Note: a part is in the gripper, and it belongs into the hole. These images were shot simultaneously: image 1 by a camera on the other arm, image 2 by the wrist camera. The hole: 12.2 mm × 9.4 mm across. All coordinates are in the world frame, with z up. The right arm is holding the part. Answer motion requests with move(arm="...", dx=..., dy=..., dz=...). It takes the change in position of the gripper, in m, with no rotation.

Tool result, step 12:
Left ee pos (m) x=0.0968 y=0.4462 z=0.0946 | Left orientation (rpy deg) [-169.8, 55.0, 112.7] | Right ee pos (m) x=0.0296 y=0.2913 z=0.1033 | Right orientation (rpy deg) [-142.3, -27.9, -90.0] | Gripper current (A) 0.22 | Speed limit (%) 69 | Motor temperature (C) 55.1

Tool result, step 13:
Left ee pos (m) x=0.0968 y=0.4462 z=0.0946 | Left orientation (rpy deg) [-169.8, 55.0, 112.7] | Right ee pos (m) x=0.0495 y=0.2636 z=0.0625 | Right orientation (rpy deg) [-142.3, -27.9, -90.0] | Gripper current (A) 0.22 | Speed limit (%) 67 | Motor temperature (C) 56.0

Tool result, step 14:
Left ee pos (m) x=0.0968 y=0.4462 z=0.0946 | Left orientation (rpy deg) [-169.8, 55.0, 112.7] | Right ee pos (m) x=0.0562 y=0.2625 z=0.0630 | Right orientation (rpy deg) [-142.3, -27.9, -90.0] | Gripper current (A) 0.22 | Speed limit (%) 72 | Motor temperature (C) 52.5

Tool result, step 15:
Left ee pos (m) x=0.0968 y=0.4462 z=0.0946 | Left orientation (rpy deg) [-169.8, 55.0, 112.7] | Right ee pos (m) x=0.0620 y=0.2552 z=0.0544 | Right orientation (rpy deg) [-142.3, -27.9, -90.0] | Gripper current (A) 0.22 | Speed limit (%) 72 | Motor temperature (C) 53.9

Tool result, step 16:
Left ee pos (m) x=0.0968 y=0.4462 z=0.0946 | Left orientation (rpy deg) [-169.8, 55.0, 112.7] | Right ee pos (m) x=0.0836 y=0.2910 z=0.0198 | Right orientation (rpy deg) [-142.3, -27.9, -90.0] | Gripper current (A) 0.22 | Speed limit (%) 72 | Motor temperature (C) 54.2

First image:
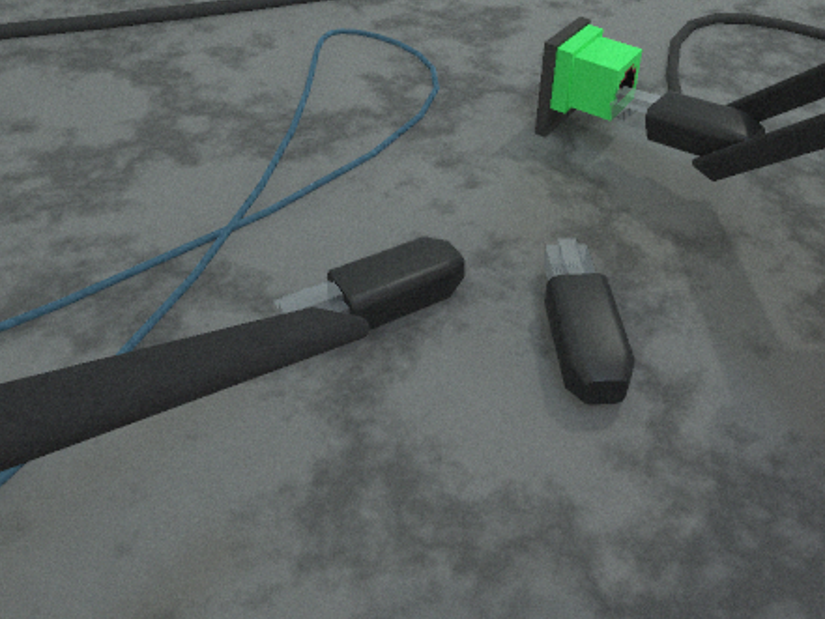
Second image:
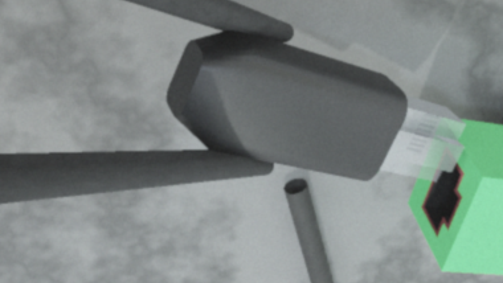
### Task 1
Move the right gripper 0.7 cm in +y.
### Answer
move(arm="right", dx=0.0000, dy=0.0070, dz=0.0000)
